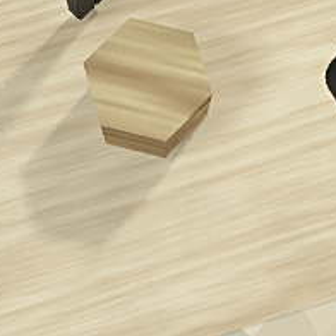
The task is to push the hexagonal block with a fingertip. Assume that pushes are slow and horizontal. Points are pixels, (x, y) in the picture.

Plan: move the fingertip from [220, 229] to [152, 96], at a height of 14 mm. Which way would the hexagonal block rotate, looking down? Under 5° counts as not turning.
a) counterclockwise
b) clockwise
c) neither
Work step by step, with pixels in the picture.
In the picture, it goes mostly up.
The center of mass is at [147, 90].
The push's line passes through the center of mass.
Pushing up, through the center of mass, slides it with almost no turn.
Answer: c
